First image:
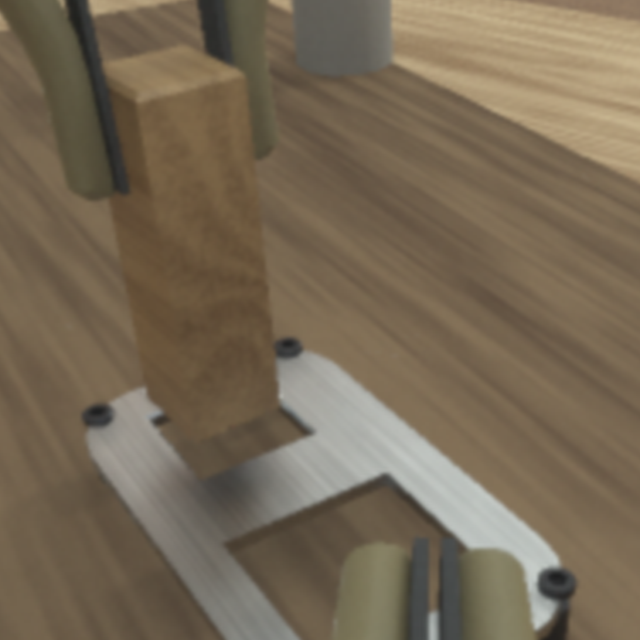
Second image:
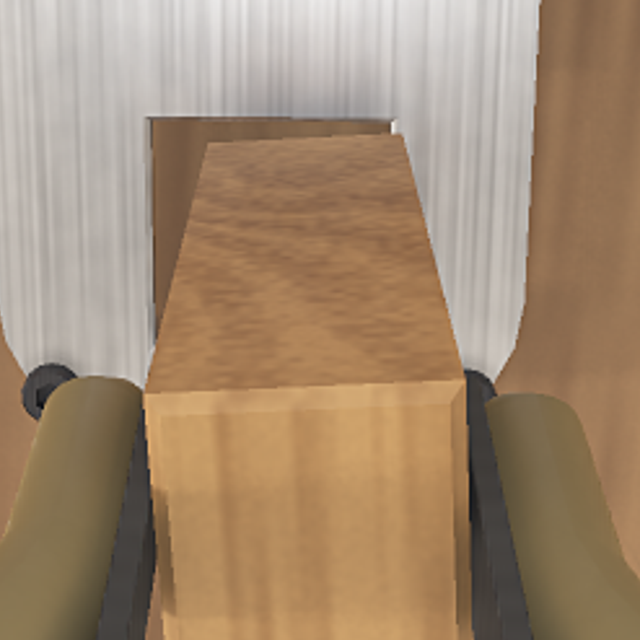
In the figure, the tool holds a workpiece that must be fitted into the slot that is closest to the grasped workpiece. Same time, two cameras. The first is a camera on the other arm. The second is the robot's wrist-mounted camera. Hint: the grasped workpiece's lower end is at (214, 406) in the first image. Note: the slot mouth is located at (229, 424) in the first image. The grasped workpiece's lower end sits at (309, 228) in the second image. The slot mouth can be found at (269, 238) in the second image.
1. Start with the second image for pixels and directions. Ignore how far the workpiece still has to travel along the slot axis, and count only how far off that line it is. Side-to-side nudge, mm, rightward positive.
-4 mm

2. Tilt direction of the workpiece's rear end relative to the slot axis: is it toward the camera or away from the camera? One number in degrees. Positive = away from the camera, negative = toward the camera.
0

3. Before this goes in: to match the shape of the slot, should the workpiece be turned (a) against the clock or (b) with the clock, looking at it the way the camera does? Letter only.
b

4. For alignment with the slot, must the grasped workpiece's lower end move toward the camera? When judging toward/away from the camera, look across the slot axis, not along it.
No

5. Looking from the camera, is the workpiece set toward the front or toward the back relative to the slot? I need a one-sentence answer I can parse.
It is set toward the front.

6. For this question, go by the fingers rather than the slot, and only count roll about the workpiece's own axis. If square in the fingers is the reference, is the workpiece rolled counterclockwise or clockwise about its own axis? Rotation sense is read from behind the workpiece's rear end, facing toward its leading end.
Counterclockwise

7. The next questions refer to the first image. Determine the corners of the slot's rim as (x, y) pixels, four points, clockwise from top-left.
(148, 416), (255, 377), (313, 432), (200, 477)

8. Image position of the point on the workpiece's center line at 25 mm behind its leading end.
(196, 287)

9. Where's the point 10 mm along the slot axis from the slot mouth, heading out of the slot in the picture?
(223, 381)

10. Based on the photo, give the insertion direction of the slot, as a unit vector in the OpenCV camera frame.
[0.02, 0.81, 0.59]

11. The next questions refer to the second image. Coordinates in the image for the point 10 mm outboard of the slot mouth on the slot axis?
(267, 269)

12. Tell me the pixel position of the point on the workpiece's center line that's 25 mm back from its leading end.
(310, 317)

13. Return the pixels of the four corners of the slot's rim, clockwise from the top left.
(149, 122), (391, 124), (385, 351), (153, 348)

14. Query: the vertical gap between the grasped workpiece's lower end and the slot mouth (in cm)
0.8

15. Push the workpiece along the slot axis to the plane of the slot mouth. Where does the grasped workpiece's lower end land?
(309, 205)

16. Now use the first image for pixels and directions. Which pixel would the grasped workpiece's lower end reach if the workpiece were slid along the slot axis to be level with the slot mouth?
(219, 440)

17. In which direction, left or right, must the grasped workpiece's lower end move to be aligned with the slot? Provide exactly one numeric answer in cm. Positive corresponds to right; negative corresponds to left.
0.2

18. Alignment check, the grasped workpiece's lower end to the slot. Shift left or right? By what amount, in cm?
0.2 cm right
